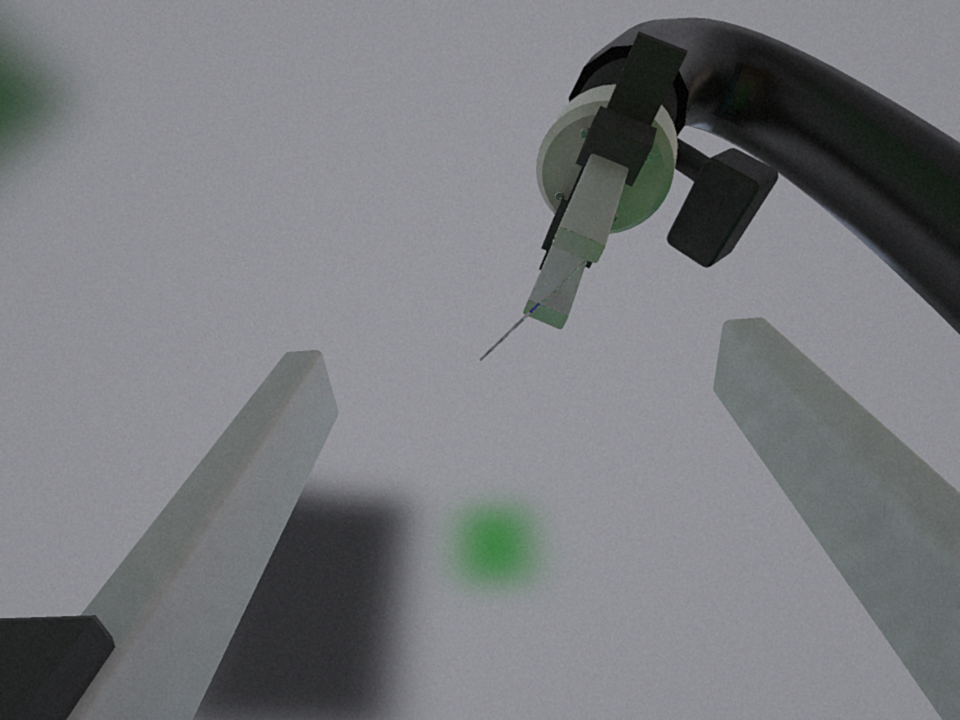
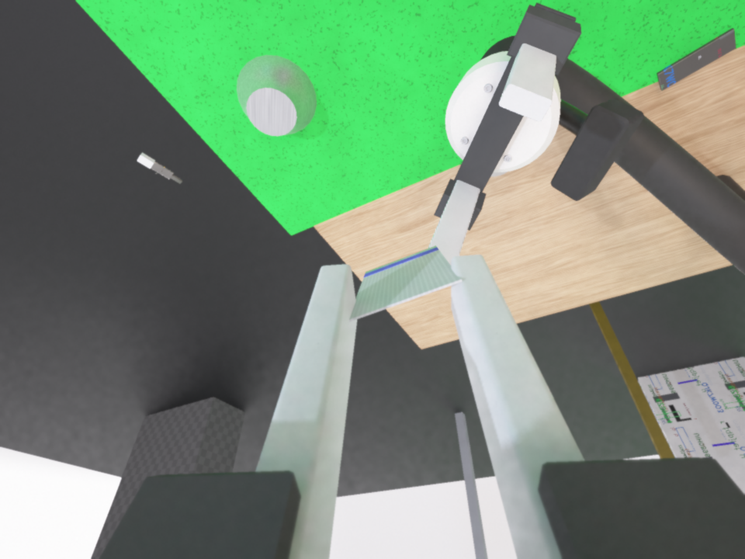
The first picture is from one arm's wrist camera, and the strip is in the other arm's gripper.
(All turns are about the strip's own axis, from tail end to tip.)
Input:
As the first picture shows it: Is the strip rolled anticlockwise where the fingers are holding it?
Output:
No

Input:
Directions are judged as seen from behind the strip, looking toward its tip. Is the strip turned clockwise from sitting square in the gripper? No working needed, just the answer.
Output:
No

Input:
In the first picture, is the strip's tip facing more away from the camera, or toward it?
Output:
Toward

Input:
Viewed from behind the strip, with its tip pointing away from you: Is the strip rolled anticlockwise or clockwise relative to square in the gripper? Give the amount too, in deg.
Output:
Anticlockwise, 17 degrees
